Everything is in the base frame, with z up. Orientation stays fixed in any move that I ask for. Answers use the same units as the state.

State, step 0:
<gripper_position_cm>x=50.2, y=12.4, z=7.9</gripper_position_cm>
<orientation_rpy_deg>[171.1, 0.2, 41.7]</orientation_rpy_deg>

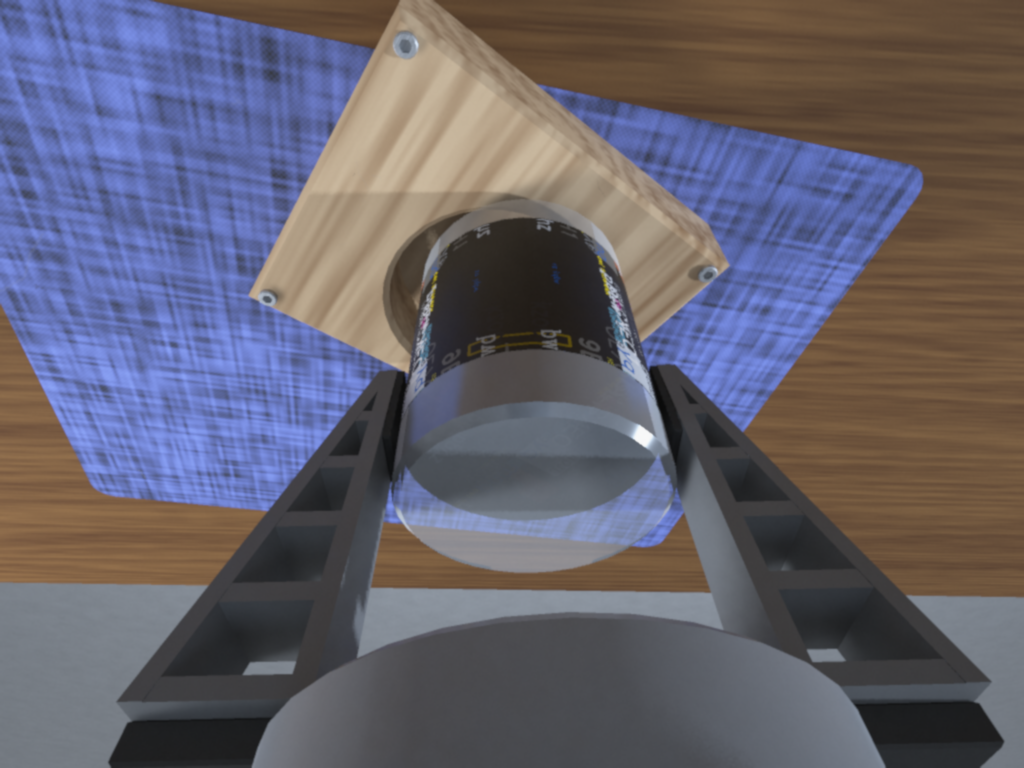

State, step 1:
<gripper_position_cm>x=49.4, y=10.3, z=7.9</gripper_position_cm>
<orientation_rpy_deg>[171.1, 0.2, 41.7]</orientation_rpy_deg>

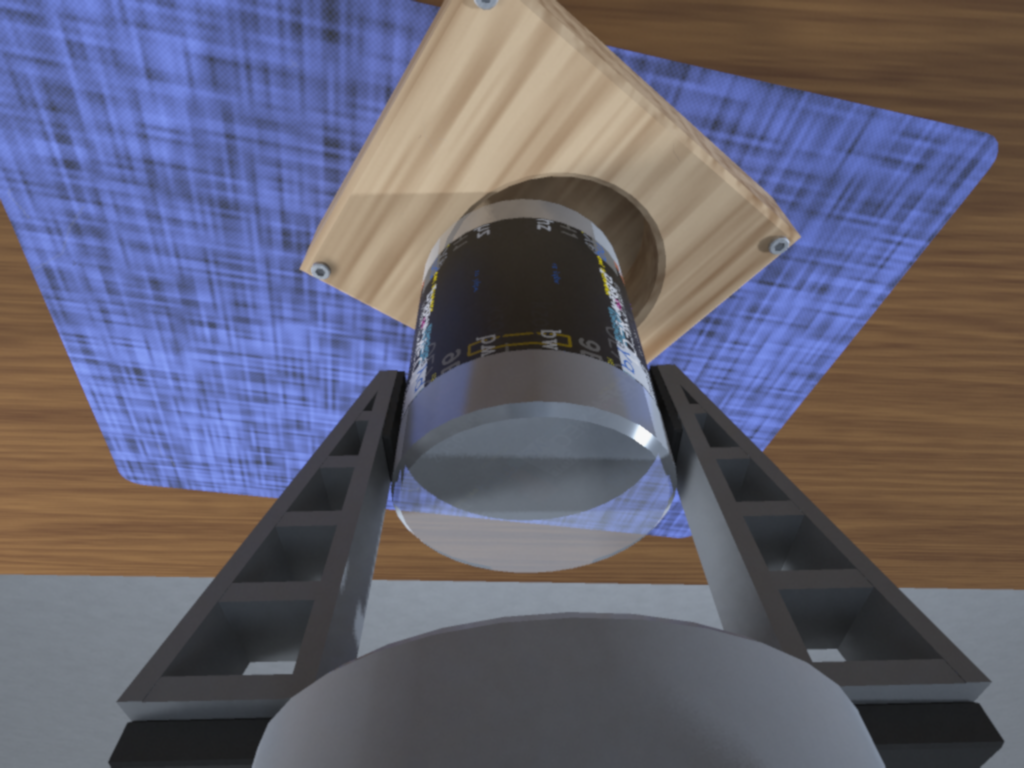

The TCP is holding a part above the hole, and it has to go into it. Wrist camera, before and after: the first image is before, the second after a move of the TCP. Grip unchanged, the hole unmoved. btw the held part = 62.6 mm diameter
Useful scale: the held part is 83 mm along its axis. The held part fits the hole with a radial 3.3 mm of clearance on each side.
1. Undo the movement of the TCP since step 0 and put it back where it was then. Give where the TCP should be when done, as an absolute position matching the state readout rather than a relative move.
x=50.2, y=12.4, z=7.9
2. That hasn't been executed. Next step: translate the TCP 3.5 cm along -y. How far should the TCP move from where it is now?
x=0.0, y=-3.5, z=0.0
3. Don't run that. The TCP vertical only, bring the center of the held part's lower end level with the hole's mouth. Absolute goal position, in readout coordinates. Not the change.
x=49.4, y=10.3, z=7.6
